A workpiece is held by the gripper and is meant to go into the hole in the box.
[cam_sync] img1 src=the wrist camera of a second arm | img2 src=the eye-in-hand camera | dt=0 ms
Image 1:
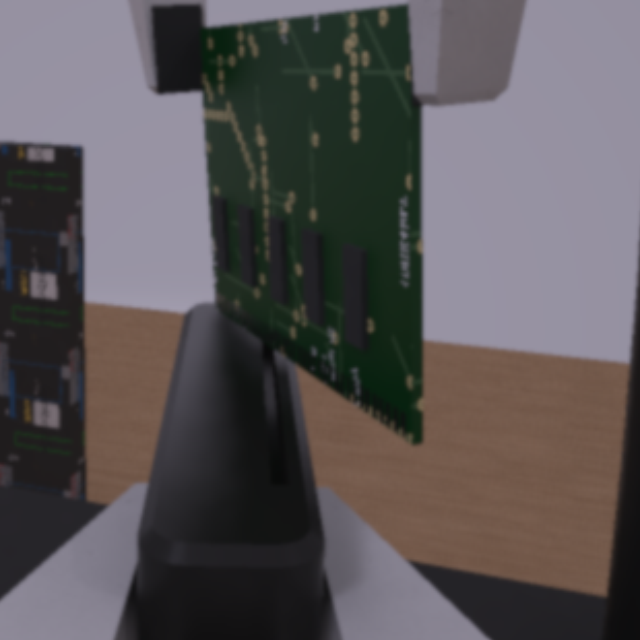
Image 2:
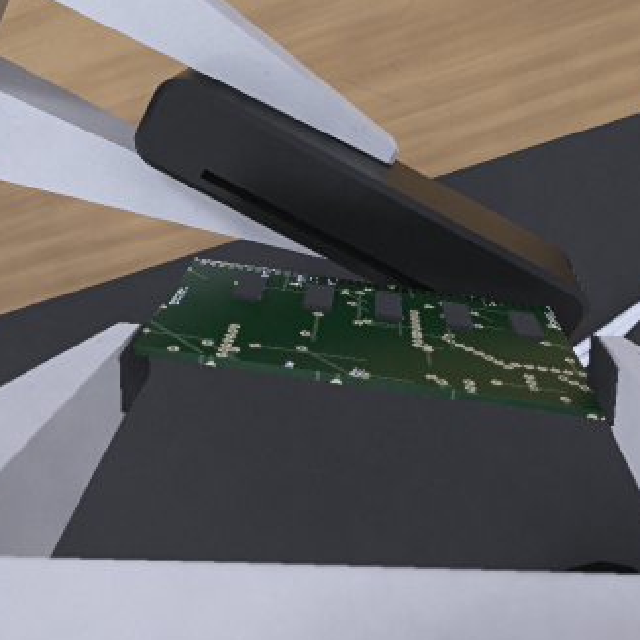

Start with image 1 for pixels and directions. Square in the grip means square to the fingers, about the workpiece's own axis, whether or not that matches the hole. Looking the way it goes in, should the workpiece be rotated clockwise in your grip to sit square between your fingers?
No
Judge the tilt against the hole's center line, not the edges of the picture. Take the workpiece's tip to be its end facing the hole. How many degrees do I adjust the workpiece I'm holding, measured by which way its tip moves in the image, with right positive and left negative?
-4°
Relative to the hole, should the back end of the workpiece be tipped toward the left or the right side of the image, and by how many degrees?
Toward the right side, 4 degrees
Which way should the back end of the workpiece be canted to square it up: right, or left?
It should be canted right.
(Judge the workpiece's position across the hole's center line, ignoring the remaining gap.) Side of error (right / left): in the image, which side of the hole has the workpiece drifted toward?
Right
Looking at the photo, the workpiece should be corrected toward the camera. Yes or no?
Yes
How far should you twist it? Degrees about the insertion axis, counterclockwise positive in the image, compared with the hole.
-20
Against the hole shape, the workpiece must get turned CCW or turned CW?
CW
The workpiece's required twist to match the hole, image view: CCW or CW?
CW
